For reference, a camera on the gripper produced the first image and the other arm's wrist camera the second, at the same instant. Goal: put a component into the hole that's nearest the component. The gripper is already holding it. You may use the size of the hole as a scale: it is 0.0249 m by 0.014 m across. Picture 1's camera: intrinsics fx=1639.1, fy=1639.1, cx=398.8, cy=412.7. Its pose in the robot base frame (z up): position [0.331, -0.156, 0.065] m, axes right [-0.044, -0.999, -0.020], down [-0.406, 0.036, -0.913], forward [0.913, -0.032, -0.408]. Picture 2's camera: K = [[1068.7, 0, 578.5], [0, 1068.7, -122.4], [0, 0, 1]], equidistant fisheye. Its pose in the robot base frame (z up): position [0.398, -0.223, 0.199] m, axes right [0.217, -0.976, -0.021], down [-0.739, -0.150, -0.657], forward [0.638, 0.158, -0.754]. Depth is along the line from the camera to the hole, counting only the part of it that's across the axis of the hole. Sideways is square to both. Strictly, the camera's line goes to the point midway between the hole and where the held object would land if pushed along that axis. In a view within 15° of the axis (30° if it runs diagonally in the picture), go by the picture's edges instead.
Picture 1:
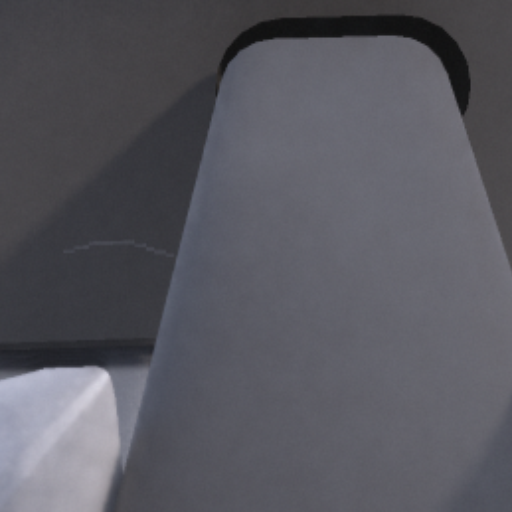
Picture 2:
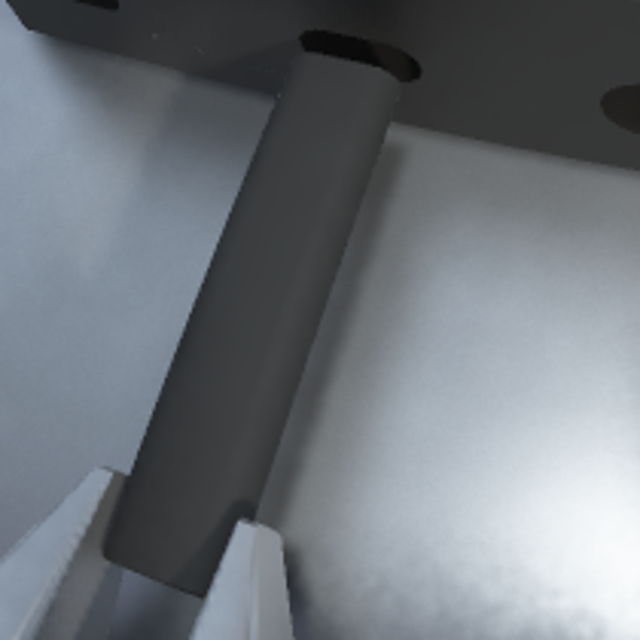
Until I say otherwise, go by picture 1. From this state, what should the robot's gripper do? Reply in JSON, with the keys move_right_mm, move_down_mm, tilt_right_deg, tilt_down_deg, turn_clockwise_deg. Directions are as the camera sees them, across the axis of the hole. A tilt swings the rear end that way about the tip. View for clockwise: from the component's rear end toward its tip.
{"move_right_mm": 0.8, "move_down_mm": 0.4, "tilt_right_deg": 0, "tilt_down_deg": 0, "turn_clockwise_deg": 0}
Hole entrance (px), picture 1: [343, 88]
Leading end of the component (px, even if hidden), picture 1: [335, 93]
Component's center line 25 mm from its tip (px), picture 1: [337, 164]
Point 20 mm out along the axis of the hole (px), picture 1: [346, 141]
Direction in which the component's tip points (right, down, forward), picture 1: [-0.04, -0.41, 0.91]
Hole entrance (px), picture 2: [359, 56]
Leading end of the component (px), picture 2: [348, 72]
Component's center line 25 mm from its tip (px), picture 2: [303, 189]
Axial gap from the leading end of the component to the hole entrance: 4.0 mm
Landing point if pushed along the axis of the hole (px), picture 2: [355, 54]
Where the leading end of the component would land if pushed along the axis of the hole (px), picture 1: [334, 84]
